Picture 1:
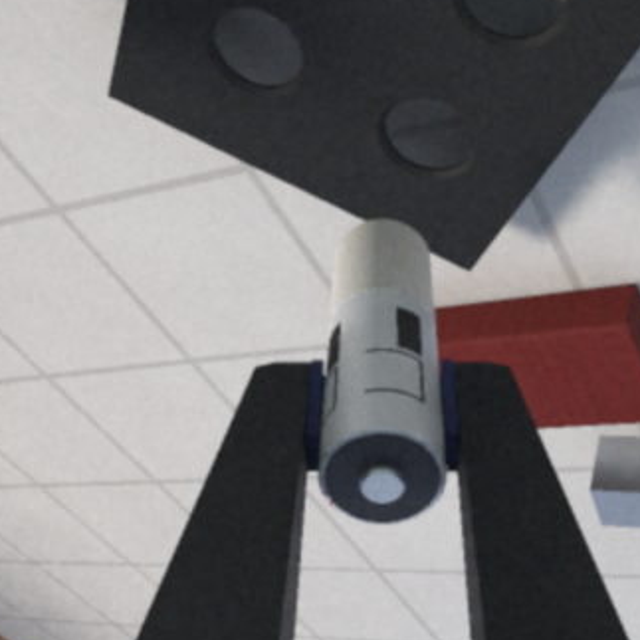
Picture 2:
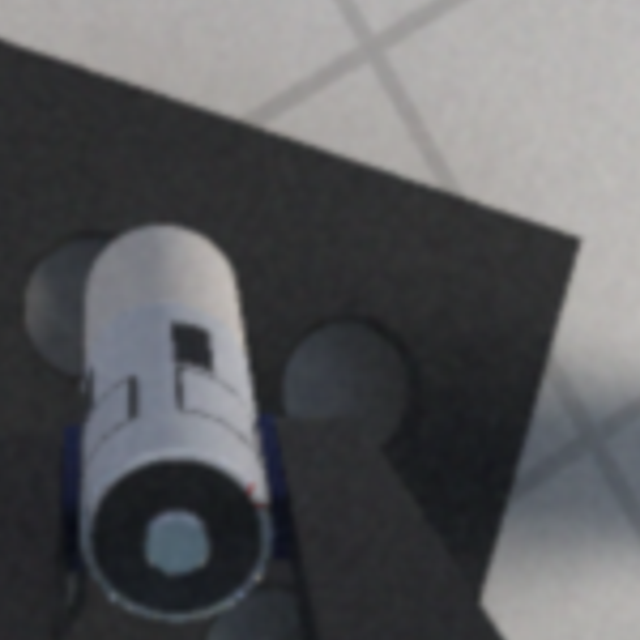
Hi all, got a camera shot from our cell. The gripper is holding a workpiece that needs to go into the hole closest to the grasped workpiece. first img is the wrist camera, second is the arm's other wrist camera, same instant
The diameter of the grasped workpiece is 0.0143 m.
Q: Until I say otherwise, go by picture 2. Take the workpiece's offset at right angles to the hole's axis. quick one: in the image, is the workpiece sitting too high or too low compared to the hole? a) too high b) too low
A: a
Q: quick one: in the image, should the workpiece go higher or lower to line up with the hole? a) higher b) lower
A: b
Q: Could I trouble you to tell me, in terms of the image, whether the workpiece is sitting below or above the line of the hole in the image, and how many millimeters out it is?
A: Above, 2 mm
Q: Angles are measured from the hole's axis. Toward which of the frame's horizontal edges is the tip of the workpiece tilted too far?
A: Toward the top edge
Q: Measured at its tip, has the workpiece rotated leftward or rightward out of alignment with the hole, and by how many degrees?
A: Rightward, 13°
